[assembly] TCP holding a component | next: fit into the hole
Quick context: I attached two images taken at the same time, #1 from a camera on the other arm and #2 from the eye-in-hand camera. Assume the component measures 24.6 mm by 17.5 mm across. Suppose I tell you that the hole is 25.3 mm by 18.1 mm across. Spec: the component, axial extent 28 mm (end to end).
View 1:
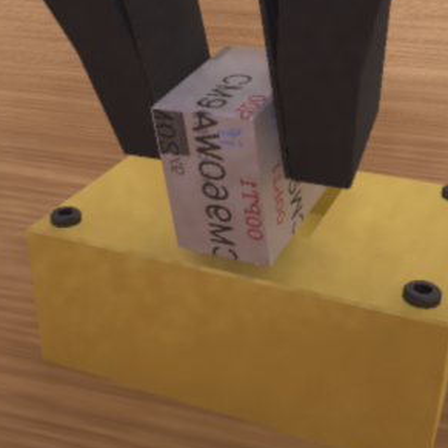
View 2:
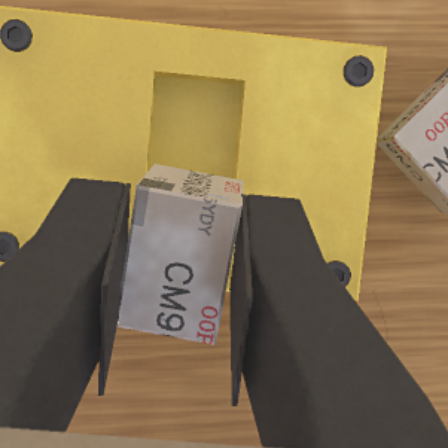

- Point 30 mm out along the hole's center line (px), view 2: (198, 131)
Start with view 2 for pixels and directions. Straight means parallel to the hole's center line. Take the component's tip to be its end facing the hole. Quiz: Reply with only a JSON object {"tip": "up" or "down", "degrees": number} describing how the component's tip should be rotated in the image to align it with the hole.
{"tip": "down", "degrees": 8.3}
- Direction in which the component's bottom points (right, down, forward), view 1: [0.14, 0.83, 0.54]
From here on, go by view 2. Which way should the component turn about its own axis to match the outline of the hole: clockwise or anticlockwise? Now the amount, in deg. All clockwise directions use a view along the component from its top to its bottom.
5.0 degrees anticlockwise
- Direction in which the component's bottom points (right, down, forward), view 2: [0.03, -0.27, 0.96]
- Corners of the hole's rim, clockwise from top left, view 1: (263, 172), (344, 185), (309, 238), (218, 220)
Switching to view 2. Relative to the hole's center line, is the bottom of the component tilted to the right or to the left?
Right
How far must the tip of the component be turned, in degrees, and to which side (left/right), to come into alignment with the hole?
5.1 degrees, left
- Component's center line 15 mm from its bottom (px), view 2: (182, 250)
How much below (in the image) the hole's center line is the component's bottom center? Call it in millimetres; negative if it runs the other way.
18.3
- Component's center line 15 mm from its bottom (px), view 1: (245, 146)
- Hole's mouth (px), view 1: (284, 202)
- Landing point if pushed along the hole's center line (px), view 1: (253, 243)
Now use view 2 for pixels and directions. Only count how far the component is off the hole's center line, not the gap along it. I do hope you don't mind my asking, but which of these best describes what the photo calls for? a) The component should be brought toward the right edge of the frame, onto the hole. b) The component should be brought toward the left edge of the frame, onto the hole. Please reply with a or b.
a
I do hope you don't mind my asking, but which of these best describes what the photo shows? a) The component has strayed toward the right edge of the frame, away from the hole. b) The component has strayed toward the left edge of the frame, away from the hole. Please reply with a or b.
b
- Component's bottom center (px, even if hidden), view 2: (188, 233)
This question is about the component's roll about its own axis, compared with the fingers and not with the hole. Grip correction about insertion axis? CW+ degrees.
-4.8°
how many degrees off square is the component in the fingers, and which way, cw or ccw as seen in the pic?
4.8° cw
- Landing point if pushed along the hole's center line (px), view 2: (188, 231)
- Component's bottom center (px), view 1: (254, 219)
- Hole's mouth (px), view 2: (194, 140)
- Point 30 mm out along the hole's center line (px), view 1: (291, 56)
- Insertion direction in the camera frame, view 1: [0.01, 0.89, 0.45]
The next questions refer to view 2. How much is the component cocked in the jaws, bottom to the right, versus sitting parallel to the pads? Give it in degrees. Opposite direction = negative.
3.5
